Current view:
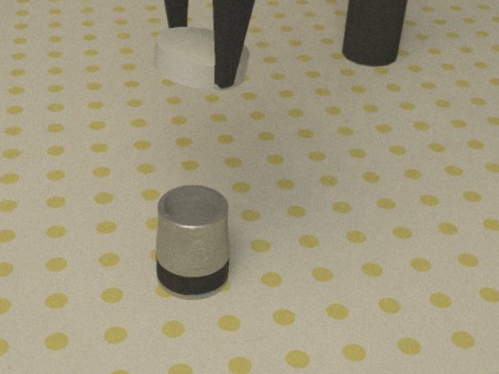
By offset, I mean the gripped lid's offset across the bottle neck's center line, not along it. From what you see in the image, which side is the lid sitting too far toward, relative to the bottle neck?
The right
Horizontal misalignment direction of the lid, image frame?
right
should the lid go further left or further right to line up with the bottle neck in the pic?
further left
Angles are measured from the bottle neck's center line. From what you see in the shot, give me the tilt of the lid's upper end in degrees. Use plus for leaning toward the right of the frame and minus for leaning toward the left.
8°
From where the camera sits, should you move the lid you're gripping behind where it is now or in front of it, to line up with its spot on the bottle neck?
In front
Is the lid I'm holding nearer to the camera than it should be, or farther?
It's farther than it should be.
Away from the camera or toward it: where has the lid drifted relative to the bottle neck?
Away from it
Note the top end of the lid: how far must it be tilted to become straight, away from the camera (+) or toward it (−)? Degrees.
-3°
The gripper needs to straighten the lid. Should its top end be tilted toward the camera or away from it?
toward
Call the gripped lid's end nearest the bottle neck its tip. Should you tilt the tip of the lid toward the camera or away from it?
away
